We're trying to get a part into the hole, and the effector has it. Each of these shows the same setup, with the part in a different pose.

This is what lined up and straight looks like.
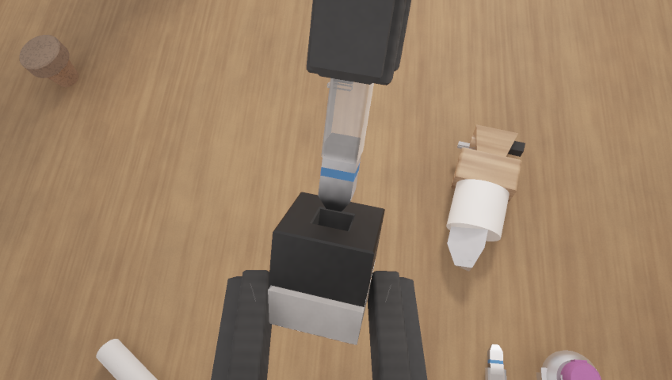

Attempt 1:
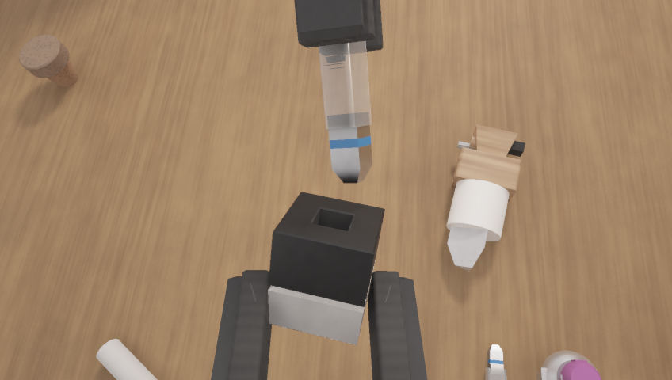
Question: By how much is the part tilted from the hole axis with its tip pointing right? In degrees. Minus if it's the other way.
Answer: +13
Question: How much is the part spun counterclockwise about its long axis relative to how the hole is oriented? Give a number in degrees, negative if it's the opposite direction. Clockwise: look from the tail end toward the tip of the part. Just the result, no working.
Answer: -16
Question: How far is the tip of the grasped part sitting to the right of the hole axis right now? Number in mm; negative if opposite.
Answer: +3.4
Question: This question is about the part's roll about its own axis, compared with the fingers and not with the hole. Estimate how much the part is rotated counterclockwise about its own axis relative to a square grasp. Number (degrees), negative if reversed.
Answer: -16
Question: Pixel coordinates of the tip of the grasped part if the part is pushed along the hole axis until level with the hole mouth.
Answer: (349, 207)
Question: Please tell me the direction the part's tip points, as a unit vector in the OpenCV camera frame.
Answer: [0.09, 0.98, 0.17]

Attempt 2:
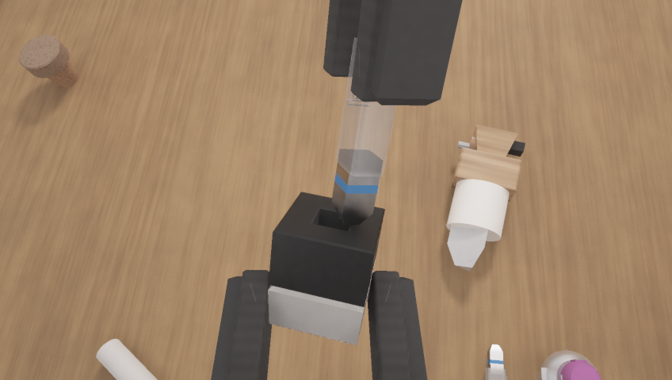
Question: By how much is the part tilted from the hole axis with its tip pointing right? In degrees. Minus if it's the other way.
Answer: -1
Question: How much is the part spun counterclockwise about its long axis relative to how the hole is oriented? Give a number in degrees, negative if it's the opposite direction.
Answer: +31
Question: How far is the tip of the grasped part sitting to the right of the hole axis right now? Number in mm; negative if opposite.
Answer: +3.6
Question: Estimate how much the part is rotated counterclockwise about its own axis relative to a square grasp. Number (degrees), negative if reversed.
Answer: +1
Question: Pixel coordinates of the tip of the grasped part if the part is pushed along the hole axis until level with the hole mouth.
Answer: (349, 222)
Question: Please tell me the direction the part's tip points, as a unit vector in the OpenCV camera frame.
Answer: [-0.14, 0.92, 0.36]
